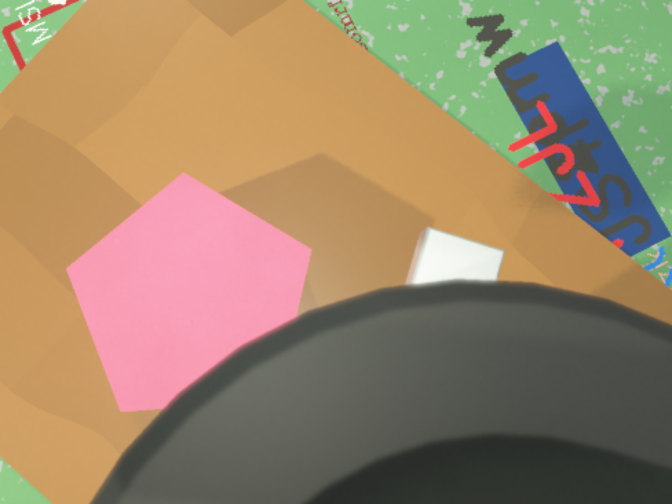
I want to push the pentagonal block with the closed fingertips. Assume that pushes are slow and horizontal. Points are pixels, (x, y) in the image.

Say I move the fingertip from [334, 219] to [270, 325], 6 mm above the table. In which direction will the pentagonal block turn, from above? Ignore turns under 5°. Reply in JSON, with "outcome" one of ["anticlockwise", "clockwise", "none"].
{"outcome": "clockwise"}
